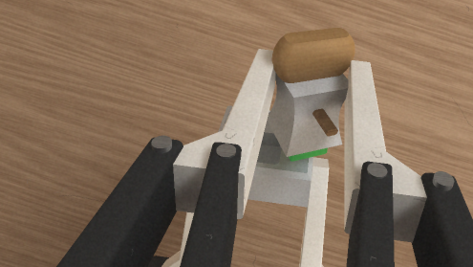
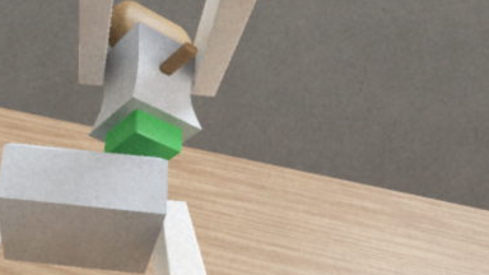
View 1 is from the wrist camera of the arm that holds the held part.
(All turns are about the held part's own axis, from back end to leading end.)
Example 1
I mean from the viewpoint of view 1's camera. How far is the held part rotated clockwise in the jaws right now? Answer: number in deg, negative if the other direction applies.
-28
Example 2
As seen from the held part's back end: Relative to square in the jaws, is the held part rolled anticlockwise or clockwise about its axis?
Anticlockwise
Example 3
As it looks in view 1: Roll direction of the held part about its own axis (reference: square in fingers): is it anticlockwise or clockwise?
Anticlockwise
